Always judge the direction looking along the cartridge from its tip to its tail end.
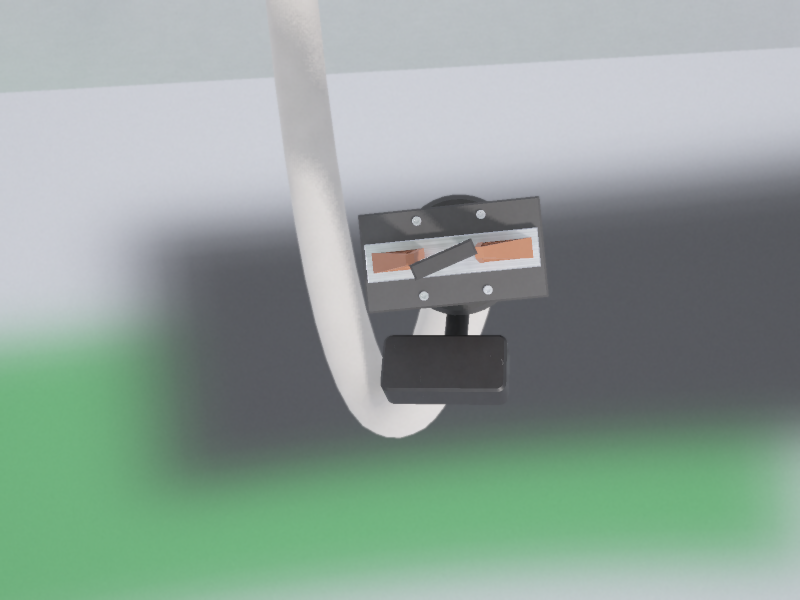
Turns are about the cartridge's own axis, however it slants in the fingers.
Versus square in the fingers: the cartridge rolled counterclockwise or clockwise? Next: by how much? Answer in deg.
Counterclockwise, 18°

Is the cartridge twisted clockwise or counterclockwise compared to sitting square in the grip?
Counterclockwise
